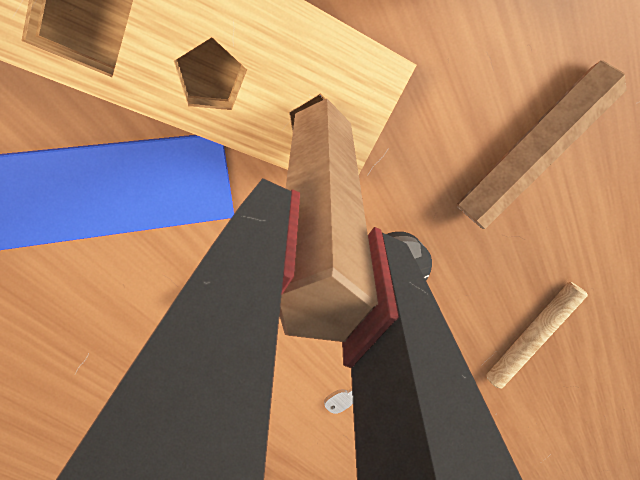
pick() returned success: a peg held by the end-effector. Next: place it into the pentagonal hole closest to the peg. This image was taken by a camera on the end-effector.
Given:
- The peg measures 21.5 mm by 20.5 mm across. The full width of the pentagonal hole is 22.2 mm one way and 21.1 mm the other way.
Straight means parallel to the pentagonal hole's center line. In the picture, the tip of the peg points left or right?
right

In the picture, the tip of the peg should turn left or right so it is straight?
left

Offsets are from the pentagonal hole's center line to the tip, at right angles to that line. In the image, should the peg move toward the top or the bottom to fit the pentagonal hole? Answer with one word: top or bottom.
bottom

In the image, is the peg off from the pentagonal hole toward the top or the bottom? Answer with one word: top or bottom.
top

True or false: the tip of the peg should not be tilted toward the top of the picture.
True

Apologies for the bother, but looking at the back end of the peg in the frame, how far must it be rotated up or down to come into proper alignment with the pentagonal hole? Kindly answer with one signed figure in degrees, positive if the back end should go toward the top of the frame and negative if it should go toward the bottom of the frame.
+6°
